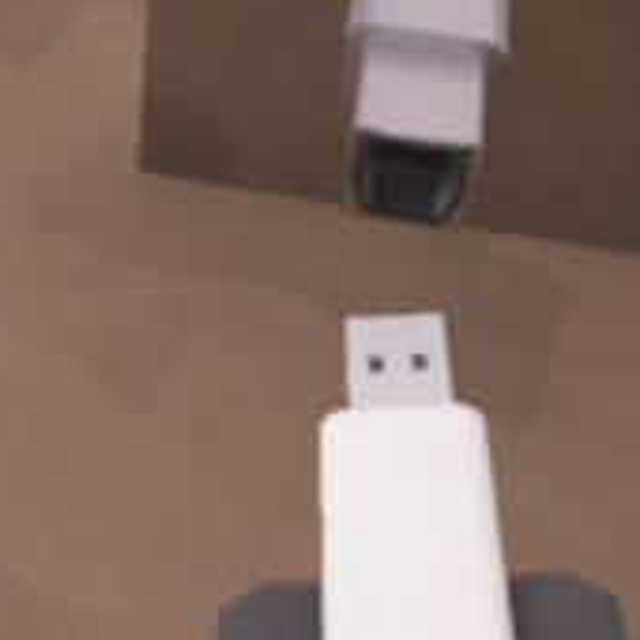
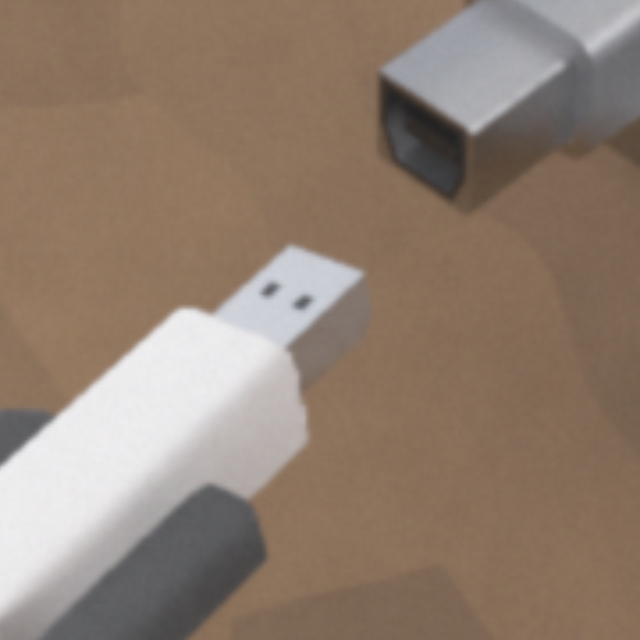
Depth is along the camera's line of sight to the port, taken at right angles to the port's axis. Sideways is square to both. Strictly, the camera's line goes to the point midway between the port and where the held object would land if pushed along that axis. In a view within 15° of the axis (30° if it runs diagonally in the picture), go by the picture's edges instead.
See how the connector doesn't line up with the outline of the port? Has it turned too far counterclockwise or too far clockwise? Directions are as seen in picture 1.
counterclockwise
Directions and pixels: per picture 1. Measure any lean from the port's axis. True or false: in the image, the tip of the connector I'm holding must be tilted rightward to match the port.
True
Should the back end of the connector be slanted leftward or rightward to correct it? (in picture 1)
It should be slanted leftward.
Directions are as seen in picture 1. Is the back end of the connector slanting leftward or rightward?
It slants rightward.
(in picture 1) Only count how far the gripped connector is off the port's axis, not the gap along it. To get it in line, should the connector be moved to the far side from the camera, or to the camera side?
To the camera side, 8.6 mm.
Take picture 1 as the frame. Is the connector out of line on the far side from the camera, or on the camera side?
On the far side from the camera, 8.6 mm.
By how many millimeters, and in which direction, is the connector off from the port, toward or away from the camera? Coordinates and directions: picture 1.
8.6 mm away from the camera
